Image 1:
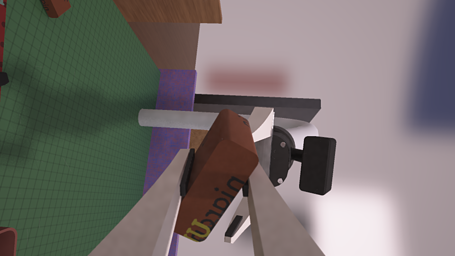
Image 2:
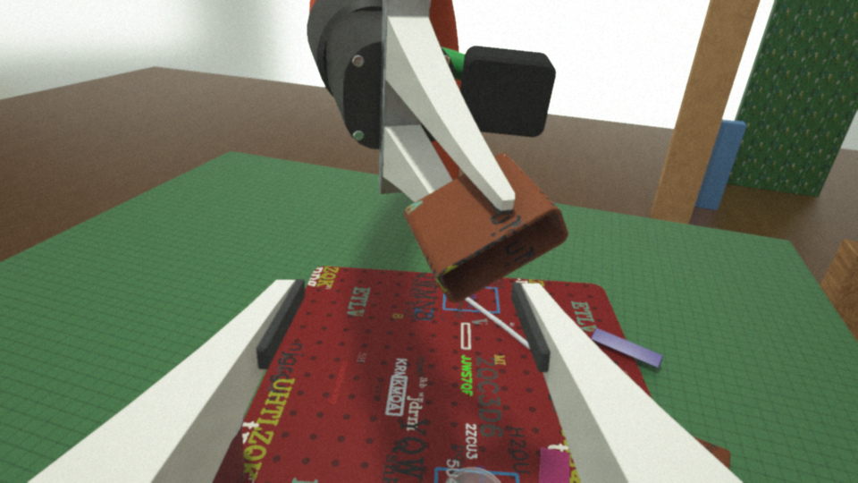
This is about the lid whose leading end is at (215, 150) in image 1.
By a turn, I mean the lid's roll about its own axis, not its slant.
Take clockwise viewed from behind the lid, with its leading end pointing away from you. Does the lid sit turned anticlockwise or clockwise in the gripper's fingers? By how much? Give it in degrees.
clockwise, 29°
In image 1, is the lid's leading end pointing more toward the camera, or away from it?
away
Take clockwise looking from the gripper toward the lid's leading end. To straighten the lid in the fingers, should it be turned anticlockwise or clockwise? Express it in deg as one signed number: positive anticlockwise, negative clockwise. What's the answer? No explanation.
29
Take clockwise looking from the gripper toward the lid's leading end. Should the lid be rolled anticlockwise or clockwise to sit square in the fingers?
anticlockwise
